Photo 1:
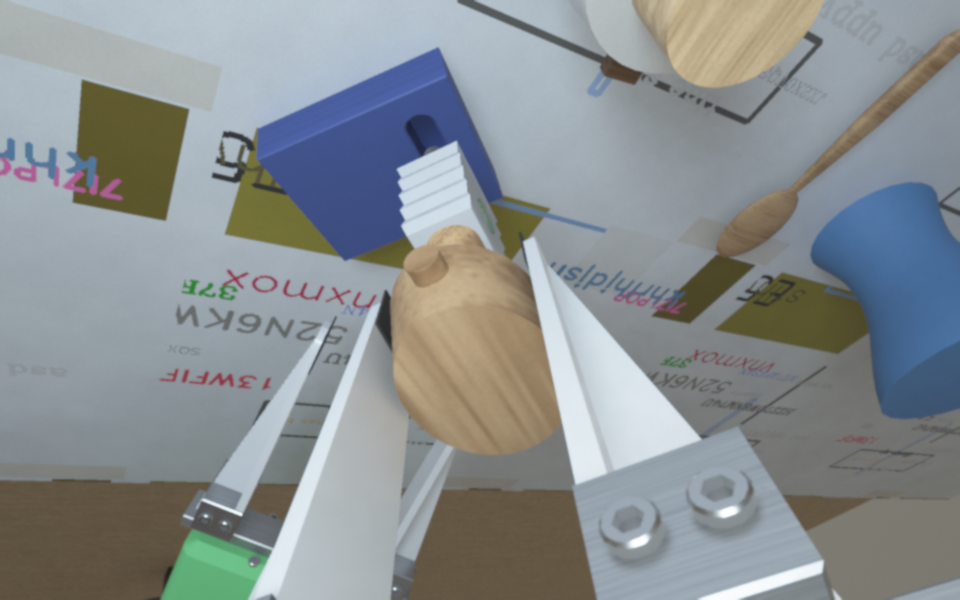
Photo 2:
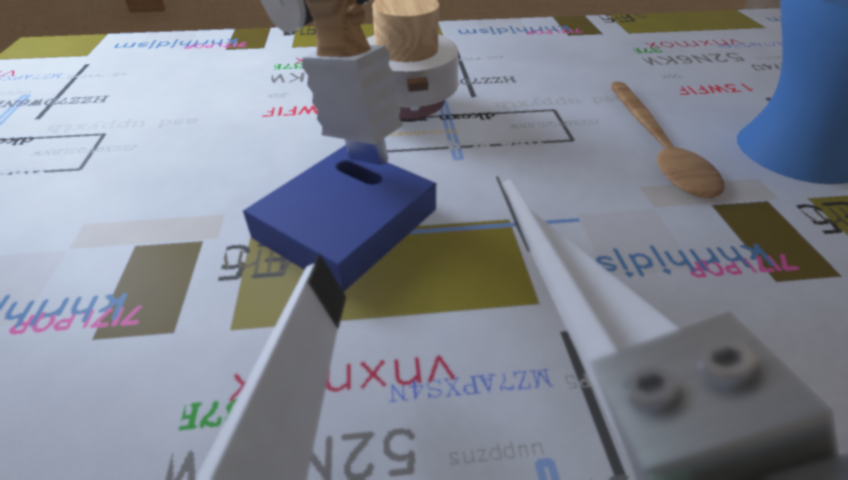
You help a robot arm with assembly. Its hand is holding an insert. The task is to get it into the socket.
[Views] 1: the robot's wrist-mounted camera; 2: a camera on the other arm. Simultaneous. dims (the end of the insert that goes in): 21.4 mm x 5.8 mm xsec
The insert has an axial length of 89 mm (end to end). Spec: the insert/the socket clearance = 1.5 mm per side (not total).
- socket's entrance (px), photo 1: [431, 147]
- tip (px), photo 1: [444, 173]
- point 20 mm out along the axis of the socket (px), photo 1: [440, 189]
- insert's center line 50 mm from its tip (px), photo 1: [463, 272]
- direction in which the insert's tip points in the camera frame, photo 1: [-0.13, -0.64, 0.76]
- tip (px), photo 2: [368, 159]
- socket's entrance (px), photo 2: [359, 171]
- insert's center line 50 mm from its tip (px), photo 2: [340, 39]
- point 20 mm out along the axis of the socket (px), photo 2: [355, 132]
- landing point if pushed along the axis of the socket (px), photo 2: [370, 174]
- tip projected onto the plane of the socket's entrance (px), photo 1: [440, 157]
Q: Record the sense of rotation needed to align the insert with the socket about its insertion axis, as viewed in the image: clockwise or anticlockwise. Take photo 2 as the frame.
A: clockwise
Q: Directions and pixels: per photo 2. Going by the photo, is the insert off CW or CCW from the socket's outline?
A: It's off 2° CCW.
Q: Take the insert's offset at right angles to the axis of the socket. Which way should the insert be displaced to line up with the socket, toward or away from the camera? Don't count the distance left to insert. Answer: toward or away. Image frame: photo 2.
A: away
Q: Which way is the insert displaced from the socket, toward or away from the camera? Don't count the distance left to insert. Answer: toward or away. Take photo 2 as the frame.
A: toward
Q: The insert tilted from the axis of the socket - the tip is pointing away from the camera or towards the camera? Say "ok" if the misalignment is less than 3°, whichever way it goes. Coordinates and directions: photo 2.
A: towards
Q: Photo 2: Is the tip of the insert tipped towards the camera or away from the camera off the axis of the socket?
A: towards
